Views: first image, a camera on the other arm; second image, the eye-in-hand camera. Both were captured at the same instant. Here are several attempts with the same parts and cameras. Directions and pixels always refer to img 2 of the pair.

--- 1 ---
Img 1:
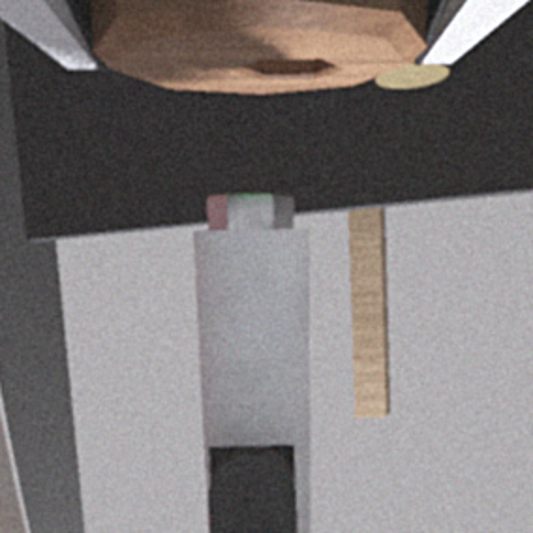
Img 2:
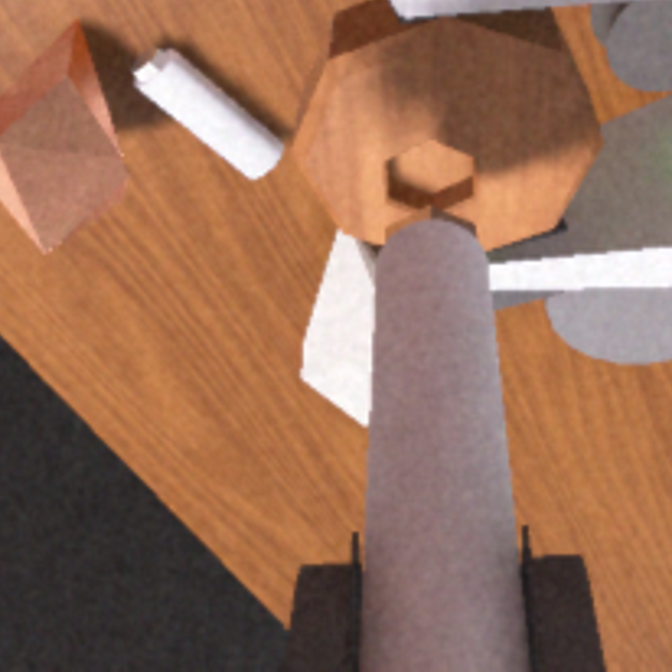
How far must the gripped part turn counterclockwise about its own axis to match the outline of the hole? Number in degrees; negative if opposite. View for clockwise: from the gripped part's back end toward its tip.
0

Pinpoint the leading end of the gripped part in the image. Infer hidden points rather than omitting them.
(431, 242)

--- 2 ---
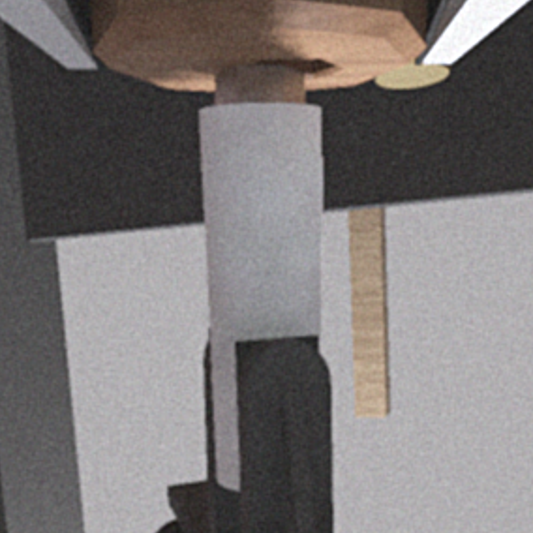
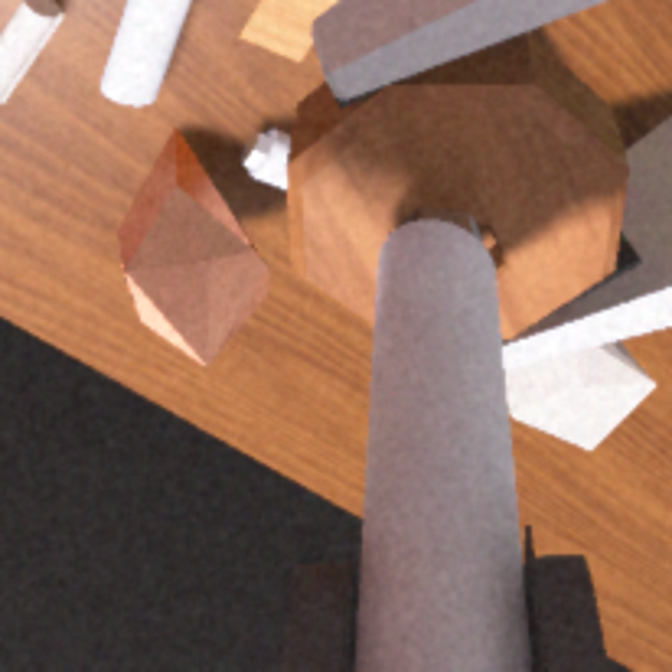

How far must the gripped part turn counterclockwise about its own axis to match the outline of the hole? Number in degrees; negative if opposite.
1

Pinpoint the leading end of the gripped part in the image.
(436, 240)

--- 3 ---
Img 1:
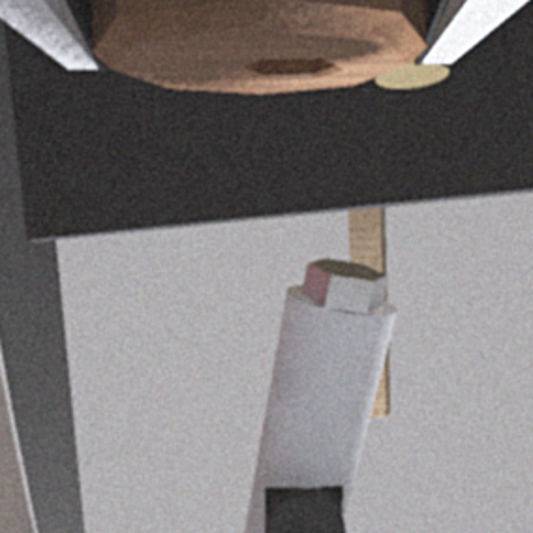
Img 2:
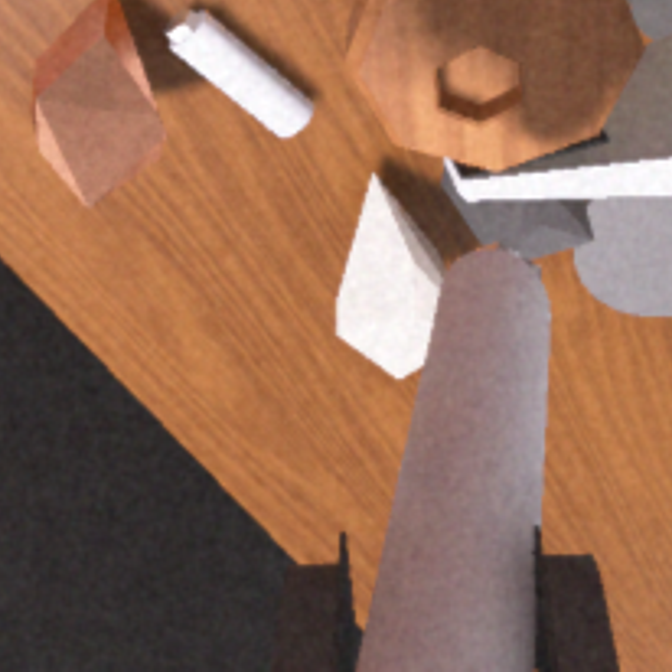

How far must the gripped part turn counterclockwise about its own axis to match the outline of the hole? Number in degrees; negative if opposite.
1

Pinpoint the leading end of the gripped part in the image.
(497, 282)

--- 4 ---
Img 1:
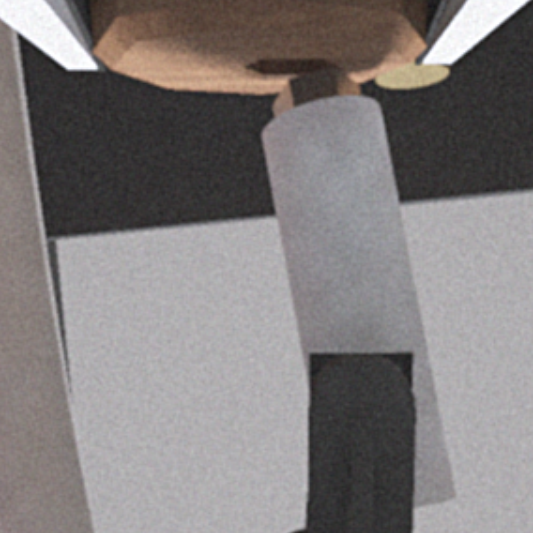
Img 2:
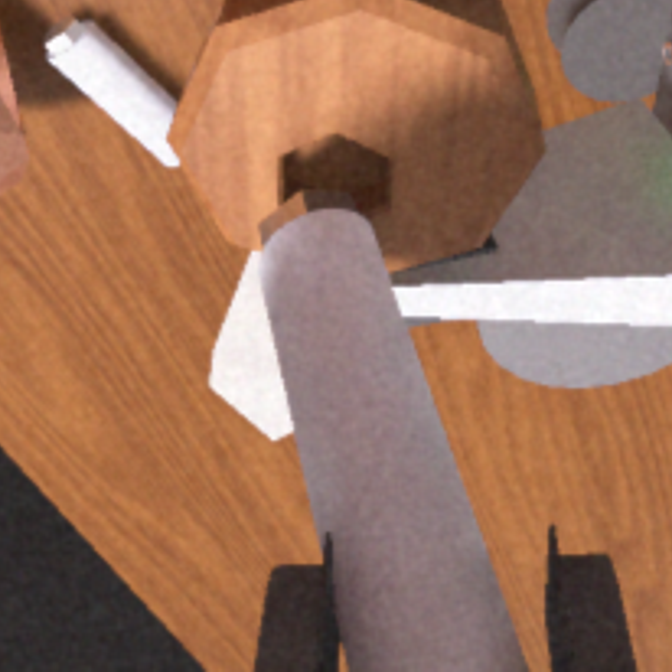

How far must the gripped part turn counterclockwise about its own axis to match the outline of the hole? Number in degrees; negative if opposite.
-8

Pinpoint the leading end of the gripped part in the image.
(307, 221)
